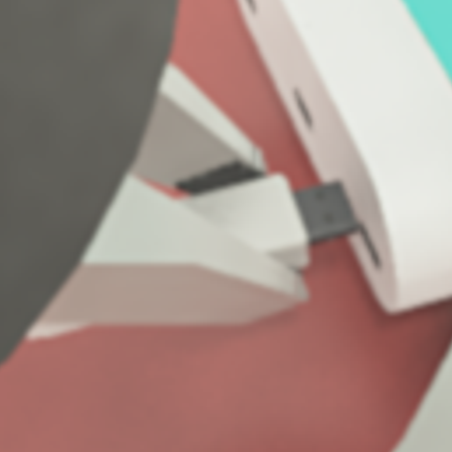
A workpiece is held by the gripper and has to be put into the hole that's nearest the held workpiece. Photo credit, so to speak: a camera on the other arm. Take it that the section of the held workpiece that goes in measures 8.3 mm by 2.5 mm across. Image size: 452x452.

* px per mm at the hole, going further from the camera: 1.5
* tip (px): [349, 205]

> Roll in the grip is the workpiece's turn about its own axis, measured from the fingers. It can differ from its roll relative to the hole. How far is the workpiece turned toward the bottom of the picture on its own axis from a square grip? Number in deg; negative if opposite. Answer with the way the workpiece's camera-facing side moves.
-22
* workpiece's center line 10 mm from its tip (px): [271, 226]
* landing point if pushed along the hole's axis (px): [361, 202]

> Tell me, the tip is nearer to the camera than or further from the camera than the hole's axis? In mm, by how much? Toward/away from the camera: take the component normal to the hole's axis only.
Unclear from this view: probably between 4 mm nearer and 7 mm further. A closer look or another angle would help.
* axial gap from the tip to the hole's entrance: 1 mm

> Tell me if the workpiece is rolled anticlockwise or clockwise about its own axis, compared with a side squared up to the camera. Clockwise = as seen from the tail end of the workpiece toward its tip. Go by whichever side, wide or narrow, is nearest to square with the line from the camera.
anticlockwise
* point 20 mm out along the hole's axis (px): [213, 288]

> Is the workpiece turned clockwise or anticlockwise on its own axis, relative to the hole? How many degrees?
clockwise, 14°
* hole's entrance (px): [369, 245]
